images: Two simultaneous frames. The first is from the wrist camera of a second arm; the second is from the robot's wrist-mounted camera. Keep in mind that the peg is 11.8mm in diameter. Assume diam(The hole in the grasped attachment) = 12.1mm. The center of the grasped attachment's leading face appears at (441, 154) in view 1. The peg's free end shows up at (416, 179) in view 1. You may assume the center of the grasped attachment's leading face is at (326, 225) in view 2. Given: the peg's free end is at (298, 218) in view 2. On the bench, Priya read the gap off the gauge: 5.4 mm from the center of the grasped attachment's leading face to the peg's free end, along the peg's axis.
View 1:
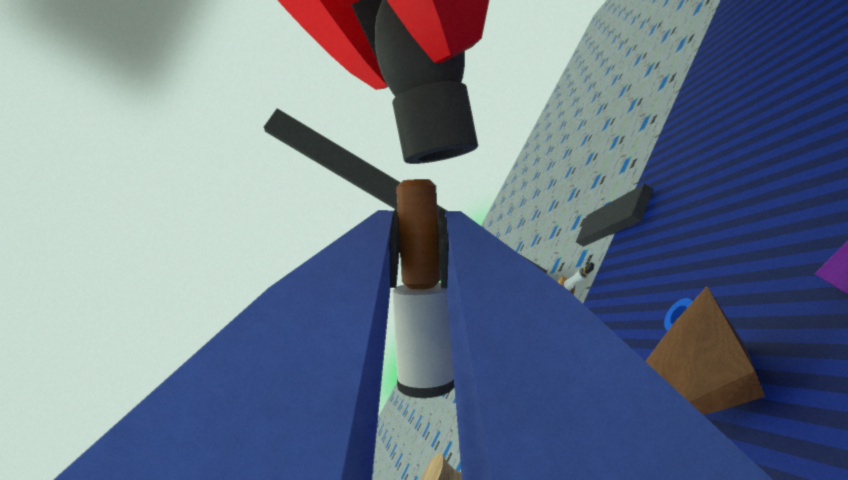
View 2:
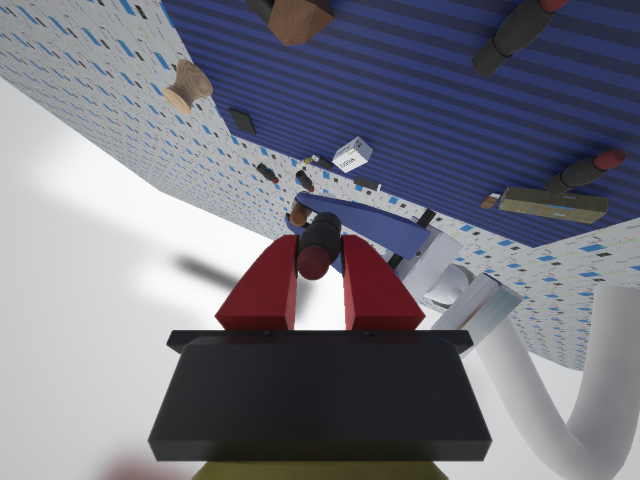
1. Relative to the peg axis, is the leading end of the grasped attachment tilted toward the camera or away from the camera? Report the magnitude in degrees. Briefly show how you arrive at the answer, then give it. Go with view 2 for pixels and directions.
Leading end at (326, 225)
50 mm back along its center line: (312, 266)
If it were straight, that would be at (329, 259)
The difference has a component of 9.5 px away from the camera
At about 2.02 px/mm, that's 9.5 / 2.02 = 4.7 mm
Its rear end leans asin(4.7 / 50) = 5° that way, so its leading end points toward the camera
=> 5° toward

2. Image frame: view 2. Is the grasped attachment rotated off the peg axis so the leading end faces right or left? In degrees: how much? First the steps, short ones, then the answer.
Leading end at (326, 225)
50 mm back along its center line: (312, 266)
If it were straight, that would be at (329, 259)
The difference has a component of 16.2 px left
At about 2.23 px/mm, that's 16.2 / 2.23 = 7.3 mm
Its rear end leans asin(7.3 / 50) = 8° that way, so its leading end points right
=> 8° right

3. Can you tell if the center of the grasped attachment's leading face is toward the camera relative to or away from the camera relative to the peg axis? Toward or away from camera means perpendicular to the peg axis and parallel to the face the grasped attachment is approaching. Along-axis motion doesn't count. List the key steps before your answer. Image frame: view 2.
View 2: leading end at (326, 225), peg at (298, 218)
View 1: leading end at (441, 154), peg at (416, 179)
Let g be the gap along the axis, d the offset away from view 2's camera, and s the offset to the right in view 2
s ≈ 19.3 mm
In view 2 it looks -1.8 mm out along the axis: 0.28 g + 0.93 d - 0.22 s = -1.8
In view 1 it looks 6.0 mm out along the axis: 1.0 g + 0.01 d + 0.03 s = 6.0
Solving: g = 5.4 mm, d = 1.0 mm
=> away
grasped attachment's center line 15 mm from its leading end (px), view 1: (429, 97)
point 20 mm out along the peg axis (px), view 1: (412, 110)
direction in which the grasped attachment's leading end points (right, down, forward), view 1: [0.19, 0.98, 0.00]
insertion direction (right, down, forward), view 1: [0.05, 0.99, 0.09]
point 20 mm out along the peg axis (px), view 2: (294, 227)
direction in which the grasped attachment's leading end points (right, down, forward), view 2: [0.16, -0.42, 0.89]
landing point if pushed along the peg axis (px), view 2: (326, 223)
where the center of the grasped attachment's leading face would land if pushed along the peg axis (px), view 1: (442, 176)
